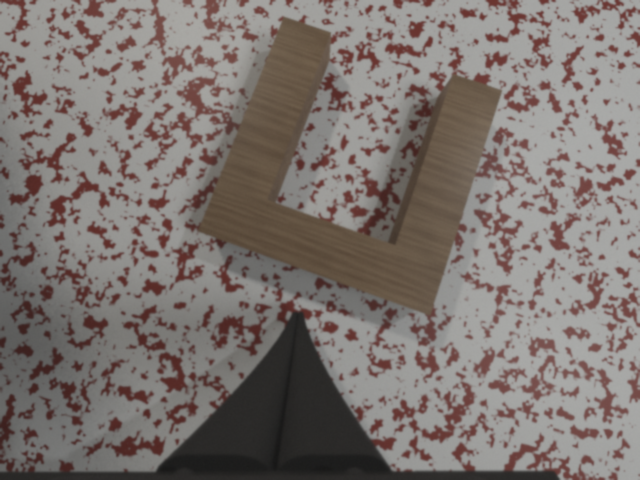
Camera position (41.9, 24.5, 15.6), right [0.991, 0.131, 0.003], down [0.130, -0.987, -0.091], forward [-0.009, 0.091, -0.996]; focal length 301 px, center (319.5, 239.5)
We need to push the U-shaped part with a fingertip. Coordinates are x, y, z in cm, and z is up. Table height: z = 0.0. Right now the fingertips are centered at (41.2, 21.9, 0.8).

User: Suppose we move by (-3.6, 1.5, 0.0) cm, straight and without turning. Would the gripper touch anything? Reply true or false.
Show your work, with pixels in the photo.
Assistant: Path of the gripper's tip: (298, 319) to (230, 278)
Height above the table: 0.8 cm to 0.8 cm
Nothing is in the way.
Answer: false

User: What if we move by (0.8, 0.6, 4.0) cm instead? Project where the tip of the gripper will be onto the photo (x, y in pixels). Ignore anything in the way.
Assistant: (314, 325)
